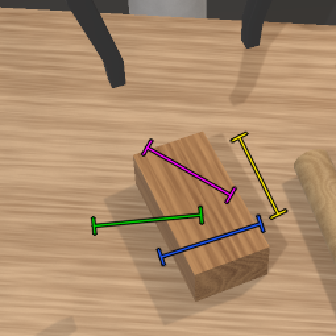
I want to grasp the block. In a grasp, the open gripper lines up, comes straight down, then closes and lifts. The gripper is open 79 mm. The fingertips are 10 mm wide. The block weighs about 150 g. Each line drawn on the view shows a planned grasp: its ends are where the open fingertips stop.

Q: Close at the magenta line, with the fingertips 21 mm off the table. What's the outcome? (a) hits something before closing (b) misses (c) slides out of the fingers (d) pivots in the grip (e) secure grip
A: a
